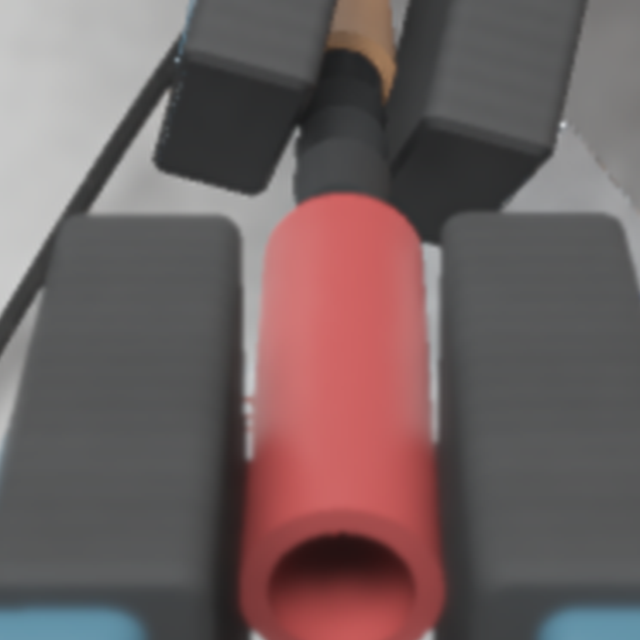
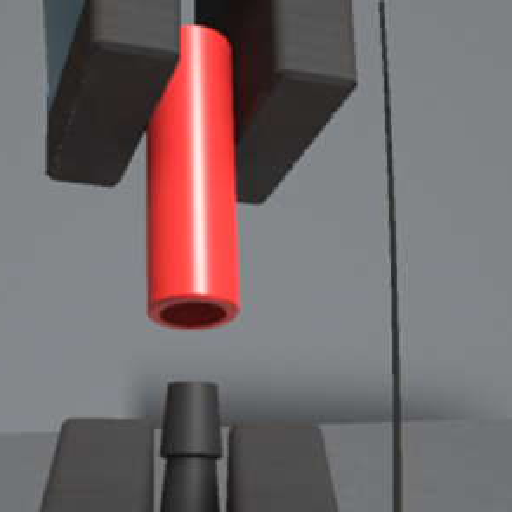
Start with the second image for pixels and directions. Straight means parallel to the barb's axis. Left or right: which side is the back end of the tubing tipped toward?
Left
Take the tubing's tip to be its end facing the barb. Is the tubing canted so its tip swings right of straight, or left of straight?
Right
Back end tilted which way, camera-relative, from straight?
Away from the camera.
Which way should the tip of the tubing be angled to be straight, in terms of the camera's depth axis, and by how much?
Away from the camera, 8.9°
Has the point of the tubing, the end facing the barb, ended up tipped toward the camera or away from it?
Toward the camera
